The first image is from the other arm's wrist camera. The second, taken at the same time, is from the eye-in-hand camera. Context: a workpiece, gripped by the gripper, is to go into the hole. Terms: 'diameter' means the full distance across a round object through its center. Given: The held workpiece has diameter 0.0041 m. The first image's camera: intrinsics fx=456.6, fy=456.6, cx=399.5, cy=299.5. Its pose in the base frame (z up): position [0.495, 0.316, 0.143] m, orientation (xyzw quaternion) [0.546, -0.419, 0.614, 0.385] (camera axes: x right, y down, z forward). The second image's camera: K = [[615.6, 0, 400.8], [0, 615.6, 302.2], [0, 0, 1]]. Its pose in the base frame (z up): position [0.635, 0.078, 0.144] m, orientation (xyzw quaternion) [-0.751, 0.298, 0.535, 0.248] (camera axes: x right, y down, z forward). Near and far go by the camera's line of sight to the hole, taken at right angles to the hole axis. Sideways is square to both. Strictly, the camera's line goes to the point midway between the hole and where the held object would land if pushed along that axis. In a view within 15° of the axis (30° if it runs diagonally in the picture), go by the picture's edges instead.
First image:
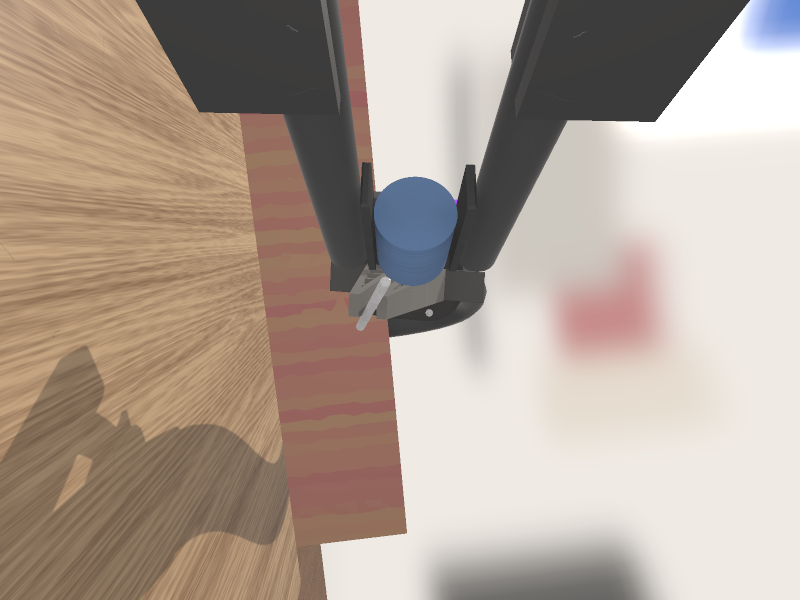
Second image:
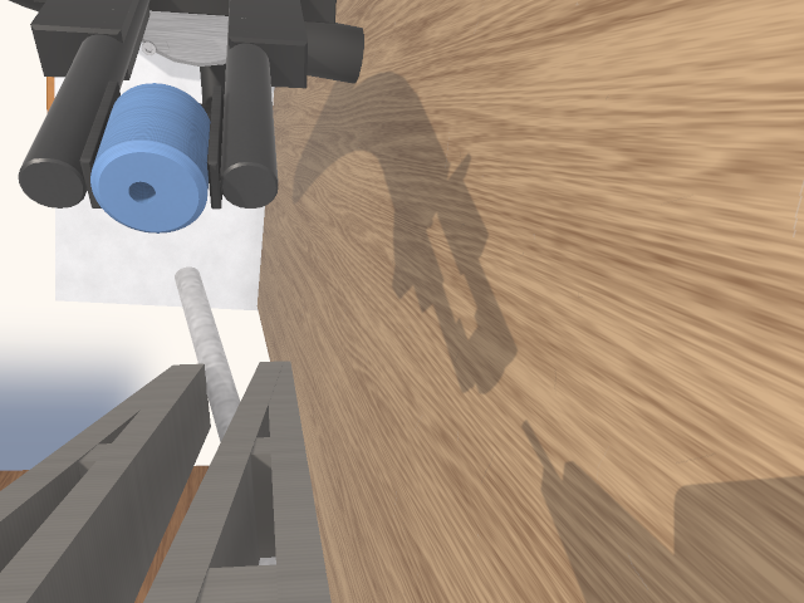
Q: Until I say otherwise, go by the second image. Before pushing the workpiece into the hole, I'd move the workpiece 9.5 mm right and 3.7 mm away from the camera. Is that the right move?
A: No. That move goes the wrong way. Tilt the workpiece's tail end 15° left, pivoting on its tip. Move the workpiece 9.5 mm left and 3.7 mm away from the camera. Then push it straight in.
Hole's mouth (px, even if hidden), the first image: (416, 254)
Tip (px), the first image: (385, 281)
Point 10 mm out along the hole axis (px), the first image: (415, 267)
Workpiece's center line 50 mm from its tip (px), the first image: (361, 324)
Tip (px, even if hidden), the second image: (186, 274)
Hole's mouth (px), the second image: (142, 192)
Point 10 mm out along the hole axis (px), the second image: (135, 222)
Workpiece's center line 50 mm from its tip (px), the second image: (269, 552)
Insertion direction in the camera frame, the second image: [-0.18, -0.68, 0.71]
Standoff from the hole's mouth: 26.8 mm
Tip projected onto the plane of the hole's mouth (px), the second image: (195, 187)
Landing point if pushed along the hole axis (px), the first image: (384, 250)
